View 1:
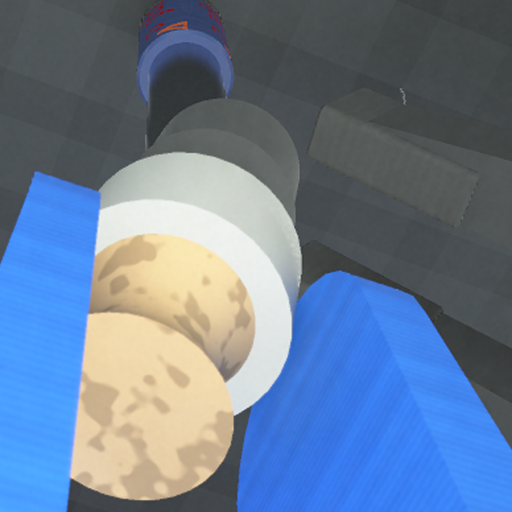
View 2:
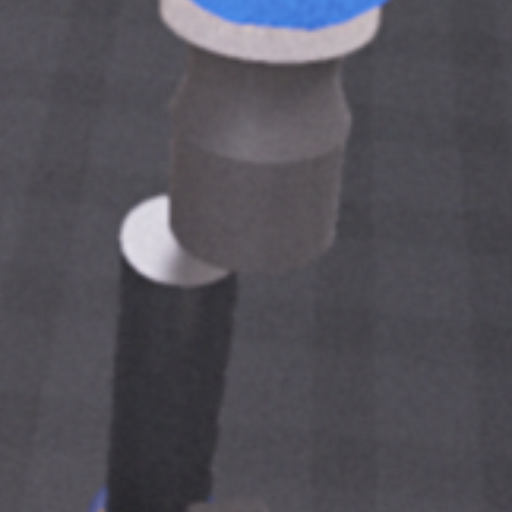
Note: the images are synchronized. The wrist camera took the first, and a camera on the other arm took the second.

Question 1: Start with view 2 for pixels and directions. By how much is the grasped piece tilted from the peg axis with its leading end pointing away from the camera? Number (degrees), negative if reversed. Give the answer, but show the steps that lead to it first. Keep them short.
If it were straight, the grasped piece would be seen about 45° from end-on
It's seen about 57° from end-on
Its tail end leans 57 - 45 = 12° away from the camera, so its leading end points toward the camera
Answer: -12

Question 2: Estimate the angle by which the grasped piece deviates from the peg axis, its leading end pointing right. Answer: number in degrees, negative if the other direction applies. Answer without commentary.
2

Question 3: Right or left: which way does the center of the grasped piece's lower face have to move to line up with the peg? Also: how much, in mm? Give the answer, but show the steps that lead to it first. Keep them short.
Leading end at (250, 226), peg at (183, 239)
Gap along the axis ≈ 4.0 mm
Pushed straight on, it lands at (246, 253)
Its miss has a component of 64.8 px right
Scale that way ≈ 9.51 px/mm
Offset = 64.8 / 9.51 = 6.8 mm
Answer: left, 6.8 mm

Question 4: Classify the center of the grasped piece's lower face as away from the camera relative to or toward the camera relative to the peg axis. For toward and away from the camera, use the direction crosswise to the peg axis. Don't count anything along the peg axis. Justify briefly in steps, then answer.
View 2: leading end at (250, 226), peg at (183, 239)
View 1: leading end at (225, 168), peg at (195, 200)
Let g be the gap along the axis, d the offset away from view 2's camera, and s the offset to the right in view 2
s ≈ 6.8 mm
In view 2 it looks 2.0 mm out along the axis: 0.69 g + 0.72 d - 0.02 s = 2.0
In view 1 it looks 3.9 mm across the axis (right is positive): -0.89 d + 0.46 s = 3.9
Solving: g = 4.0 mm, d = -0.9 mm
Answer: toward
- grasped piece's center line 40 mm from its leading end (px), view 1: (153, 341)
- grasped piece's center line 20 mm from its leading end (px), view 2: (264, 55)
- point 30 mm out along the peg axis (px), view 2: (204, 17)
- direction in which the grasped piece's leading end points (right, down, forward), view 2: [-0.04, 0.91, 0.42]
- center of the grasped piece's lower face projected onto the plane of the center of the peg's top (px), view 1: (223, 156)

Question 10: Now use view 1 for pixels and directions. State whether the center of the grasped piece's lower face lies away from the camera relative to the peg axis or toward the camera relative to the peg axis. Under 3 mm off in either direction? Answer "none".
toward

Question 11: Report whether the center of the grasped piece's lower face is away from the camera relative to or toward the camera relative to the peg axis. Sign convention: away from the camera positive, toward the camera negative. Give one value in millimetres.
-5.5
